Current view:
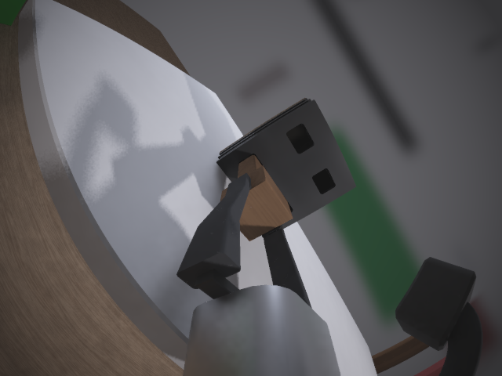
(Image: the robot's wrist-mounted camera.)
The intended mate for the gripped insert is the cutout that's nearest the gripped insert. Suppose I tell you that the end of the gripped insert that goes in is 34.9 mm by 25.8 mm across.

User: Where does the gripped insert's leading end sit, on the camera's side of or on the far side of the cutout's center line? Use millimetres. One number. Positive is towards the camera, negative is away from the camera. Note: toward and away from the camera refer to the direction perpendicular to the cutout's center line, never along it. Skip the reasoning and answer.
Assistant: 0

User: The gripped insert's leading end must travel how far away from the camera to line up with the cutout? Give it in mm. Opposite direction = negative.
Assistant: 0

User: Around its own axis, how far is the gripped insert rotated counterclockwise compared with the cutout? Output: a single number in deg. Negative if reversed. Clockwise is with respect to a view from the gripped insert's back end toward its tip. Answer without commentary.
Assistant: 0

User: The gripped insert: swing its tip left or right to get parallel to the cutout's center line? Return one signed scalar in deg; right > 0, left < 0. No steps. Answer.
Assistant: 0

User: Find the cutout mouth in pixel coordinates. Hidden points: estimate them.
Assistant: (253, 168)

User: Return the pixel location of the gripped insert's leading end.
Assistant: (253, 169)

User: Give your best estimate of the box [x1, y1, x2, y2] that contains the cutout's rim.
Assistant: [237, 152, 268, 183]

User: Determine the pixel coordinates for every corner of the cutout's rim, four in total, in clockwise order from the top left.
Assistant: (237, 163), (254, 152), (268, 173), (252, 183)

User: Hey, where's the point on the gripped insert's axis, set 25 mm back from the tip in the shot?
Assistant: (253, 176)

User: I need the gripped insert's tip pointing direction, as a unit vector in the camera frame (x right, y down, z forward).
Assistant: [-0.02, -0.45, 0.89]

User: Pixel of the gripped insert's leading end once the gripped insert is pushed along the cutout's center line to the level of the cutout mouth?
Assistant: (252, 168)
